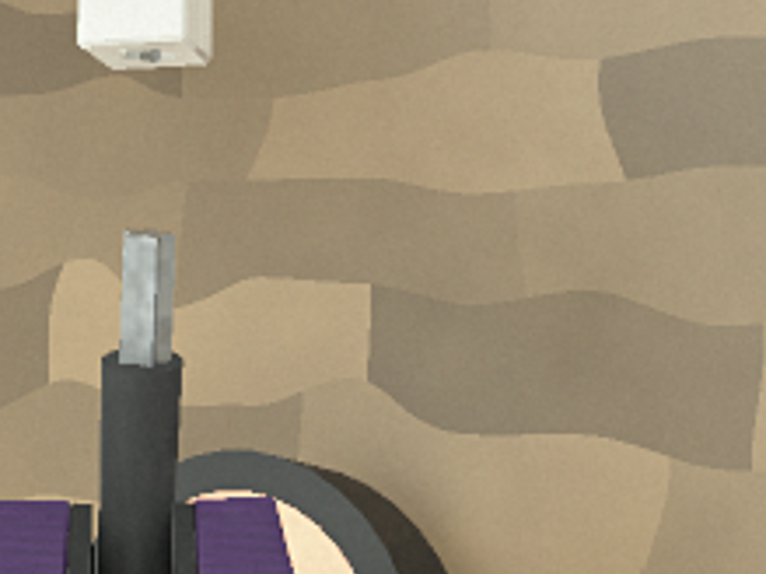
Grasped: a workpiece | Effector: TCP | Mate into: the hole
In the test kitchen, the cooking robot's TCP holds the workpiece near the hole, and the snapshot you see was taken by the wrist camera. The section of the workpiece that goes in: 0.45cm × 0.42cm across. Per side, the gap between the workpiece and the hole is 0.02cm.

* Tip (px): (147, 233)
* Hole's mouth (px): (146, 55)
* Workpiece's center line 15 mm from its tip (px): (140, 417)
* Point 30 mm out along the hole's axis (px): (143, 437)
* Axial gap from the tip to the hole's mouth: 14.3 mm
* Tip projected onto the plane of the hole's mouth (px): (148, 61)
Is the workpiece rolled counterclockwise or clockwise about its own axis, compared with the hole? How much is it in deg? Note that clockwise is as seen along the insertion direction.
Unclear from this view: somewhere between 5 deg clockwise and 25 deg counterclockwise. A closer look or another angle would help.
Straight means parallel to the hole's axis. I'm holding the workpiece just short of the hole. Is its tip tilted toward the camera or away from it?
Toward the camera.
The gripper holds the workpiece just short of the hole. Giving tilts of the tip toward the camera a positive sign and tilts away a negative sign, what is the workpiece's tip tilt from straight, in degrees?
+18°
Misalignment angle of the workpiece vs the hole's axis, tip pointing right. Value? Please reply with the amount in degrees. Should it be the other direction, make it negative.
2
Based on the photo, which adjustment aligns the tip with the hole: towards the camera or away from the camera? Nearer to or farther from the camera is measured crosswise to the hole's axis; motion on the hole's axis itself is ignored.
Towards
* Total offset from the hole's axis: 2.0 mm
